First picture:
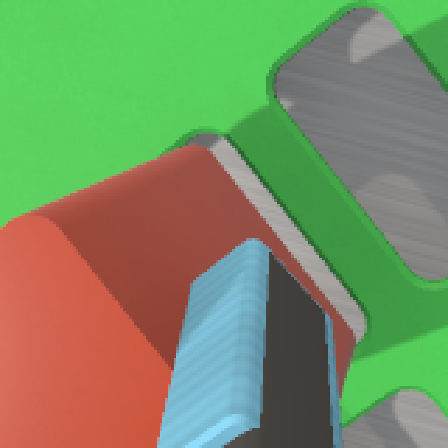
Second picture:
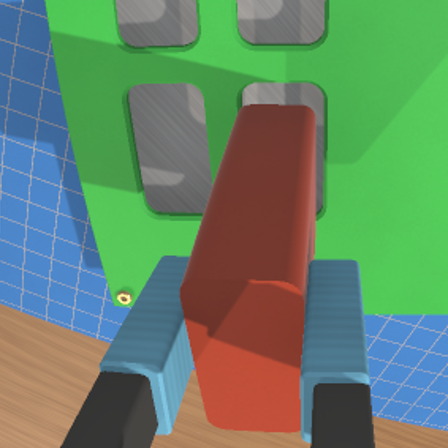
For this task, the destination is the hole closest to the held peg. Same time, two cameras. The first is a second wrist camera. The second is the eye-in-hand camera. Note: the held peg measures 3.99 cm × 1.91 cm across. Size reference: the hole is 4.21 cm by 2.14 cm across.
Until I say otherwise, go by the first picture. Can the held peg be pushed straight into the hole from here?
Yes. It's lined up and straight, so slide it straight in.
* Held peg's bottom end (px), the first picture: (232, 279)
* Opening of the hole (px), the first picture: (242, 267)
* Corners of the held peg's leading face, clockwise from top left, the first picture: (102, 212), (197, 134), (365, 346), (266, 417)
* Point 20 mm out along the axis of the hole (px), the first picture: (214, 297)
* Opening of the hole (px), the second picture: (283, 156)
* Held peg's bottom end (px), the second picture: (278, 176)
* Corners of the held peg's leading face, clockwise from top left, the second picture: (235, 104), (315, 104), (315, 239), (246, 237)
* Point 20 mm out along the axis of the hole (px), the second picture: (277, 197)
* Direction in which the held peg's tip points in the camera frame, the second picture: [0.01, -0.54, 0.84]
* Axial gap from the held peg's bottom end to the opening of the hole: 10 mm
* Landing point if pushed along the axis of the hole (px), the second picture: (281, 156)
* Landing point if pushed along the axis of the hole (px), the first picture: (245, 265)
